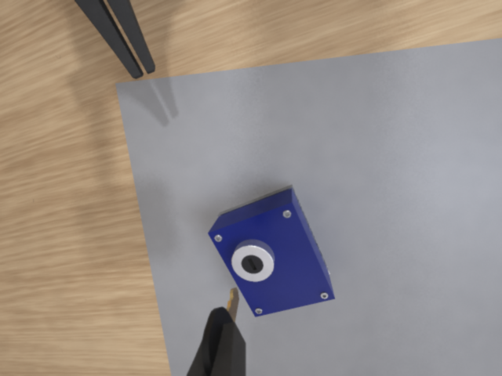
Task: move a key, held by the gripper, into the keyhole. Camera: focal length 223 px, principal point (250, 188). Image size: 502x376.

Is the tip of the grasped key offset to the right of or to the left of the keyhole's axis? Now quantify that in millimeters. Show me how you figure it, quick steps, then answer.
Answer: Leading end at (235, 289), keyhole at (252, 264)
Gap along the axis ≈ 21.3 mm
Pushed straight in, it lands at (243, 264)
Its miss has a component of 9.0 px to the left
Scale that way ≈ 1.61 px/mm
Offset = 9.0 / 1.61 = 5.6 mm
Final answer: 5.6 mm left
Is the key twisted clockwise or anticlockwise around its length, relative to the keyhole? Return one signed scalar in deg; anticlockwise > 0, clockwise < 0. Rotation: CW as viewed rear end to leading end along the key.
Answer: -3
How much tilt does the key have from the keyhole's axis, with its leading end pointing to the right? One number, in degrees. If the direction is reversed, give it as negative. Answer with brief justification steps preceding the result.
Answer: Leading end at (235, 289)
20 mm back along its center line: (228, 321)
If it were straight, that would be at (225, 322)
The difference has a component of 2.6 px to the right
At about 2.22 px/mm, that's 2.6 / 2.22 = 1.2 mm
Its rear end leans asin(1.2 / 20) = 3° that way, so its leading end points to the left
Final answer: -3
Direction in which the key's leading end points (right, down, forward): [0.09, -0.29, 0.95]
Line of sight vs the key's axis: 42°
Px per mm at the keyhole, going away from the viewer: 1.3
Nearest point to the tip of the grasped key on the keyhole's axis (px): (246, 290)
